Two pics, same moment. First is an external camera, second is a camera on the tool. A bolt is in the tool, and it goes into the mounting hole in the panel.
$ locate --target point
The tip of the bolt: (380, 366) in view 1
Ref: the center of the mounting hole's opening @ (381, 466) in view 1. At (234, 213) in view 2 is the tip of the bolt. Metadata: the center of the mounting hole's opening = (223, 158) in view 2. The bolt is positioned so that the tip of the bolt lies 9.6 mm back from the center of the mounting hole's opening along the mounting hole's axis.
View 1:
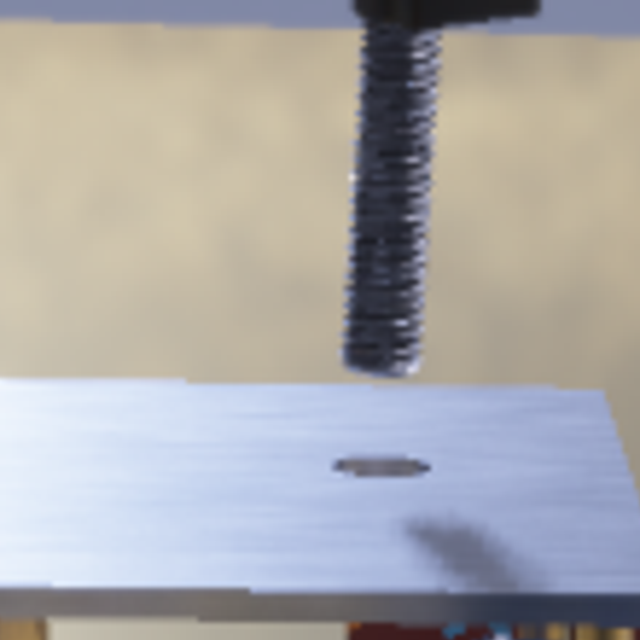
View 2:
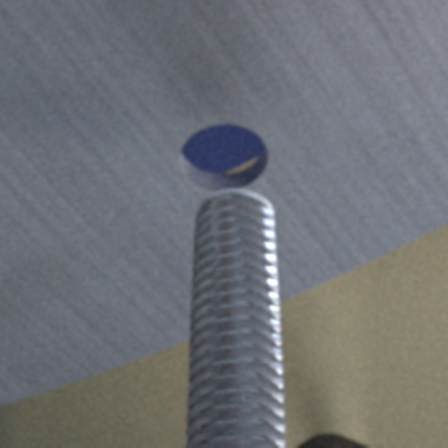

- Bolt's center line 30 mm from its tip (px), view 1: (399, 63)
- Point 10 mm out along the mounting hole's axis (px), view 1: (383, 364)
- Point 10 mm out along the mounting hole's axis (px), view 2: (229, 221)
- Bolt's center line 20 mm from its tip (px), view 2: (235, 381)
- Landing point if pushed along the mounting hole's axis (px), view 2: (229, 153)
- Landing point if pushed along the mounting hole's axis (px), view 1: (377, 464)
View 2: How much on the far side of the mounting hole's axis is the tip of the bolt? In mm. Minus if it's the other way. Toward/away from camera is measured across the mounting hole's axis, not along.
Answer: -0.6
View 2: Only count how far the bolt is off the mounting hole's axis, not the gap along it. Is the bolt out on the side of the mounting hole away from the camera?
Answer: No
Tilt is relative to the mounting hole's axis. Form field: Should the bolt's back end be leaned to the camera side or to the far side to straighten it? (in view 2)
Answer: The back end should be leaned 4° to the camera side.
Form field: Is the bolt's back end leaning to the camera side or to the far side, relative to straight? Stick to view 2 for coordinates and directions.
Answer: The back end leans 4° to the far side.
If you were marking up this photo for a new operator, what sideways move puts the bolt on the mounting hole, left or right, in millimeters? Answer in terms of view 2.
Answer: Left, 0.6 mm
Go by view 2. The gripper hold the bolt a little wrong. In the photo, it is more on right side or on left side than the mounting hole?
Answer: Right side
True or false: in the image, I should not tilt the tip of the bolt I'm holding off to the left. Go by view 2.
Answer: False
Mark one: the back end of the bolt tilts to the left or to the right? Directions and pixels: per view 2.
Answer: left
